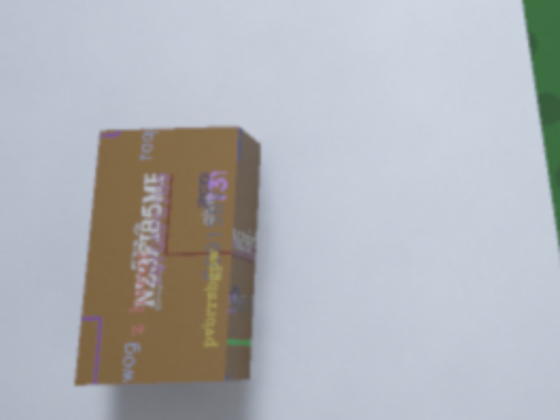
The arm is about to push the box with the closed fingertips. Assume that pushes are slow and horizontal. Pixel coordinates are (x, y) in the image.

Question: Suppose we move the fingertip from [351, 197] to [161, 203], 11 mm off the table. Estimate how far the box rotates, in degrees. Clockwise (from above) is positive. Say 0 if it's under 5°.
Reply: -29

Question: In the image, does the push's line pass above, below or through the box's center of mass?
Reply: Above it

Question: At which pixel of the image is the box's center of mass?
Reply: [175, 255]

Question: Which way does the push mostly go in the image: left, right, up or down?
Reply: left
